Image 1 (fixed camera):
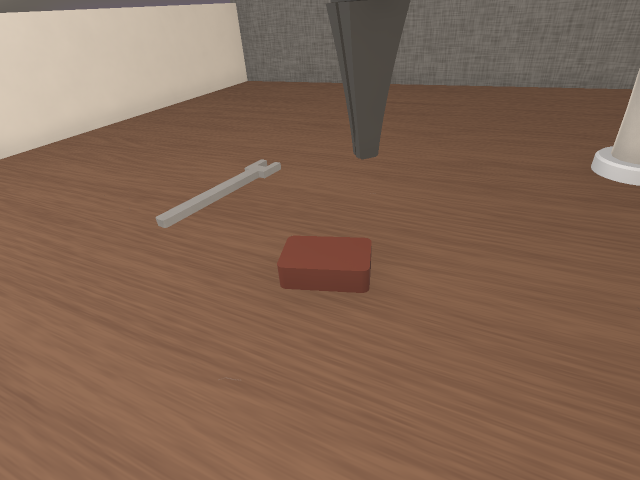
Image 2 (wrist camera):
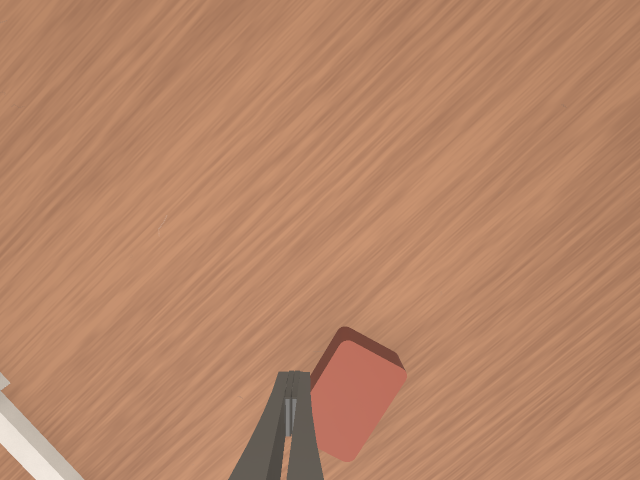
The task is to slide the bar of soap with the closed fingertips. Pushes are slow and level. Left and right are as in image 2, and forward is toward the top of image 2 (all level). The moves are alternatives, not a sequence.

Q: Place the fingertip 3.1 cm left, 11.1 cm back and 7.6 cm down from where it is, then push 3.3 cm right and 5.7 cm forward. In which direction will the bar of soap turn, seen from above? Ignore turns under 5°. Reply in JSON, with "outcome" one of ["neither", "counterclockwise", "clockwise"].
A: {"outcome": "clockwise"}

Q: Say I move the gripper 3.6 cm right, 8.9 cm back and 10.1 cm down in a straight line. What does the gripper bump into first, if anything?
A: The bar of soap

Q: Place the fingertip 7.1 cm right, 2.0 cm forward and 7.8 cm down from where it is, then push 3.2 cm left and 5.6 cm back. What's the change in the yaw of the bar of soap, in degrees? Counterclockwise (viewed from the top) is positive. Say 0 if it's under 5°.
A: 0

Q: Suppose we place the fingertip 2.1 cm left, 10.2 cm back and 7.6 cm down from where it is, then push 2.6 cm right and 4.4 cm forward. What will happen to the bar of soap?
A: It slides, and turns clockwise by about 20° (seen from above).

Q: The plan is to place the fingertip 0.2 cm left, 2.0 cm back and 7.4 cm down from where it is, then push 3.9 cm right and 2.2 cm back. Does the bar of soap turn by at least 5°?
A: Yes.

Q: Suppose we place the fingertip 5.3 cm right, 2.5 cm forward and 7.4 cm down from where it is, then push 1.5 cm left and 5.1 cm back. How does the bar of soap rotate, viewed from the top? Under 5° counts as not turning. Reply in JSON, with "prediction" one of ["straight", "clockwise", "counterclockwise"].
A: {"prediction": "straight"}

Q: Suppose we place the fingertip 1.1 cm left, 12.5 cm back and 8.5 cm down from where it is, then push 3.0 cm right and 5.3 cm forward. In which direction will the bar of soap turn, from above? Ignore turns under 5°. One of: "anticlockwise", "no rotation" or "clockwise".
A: no rotation
